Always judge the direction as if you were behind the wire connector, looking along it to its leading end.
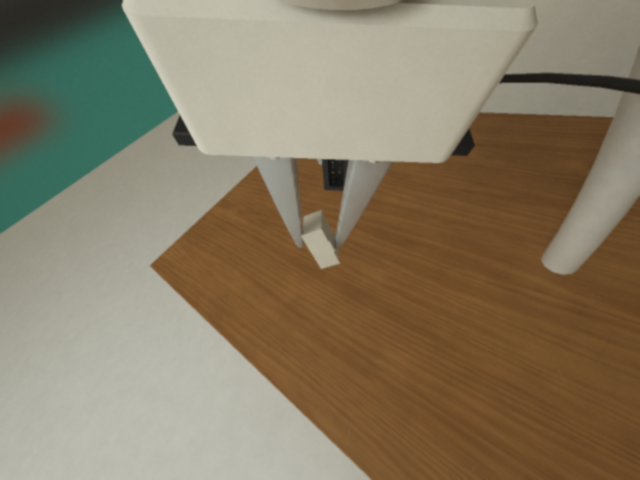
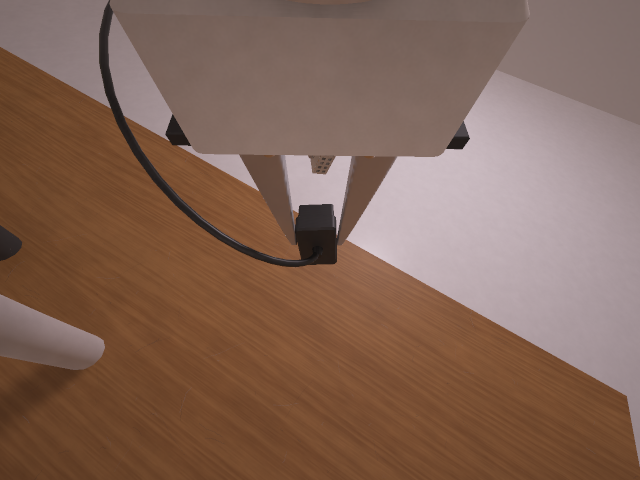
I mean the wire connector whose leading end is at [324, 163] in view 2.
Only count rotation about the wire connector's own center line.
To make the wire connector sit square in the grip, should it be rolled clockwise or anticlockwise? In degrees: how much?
25 degrees clockwise
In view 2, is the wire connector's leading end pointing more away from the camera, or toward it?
toward
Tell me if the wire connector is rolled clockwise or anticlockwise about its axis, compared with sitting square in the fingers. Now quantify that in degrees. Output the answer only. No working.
25 degrees anticlockwise
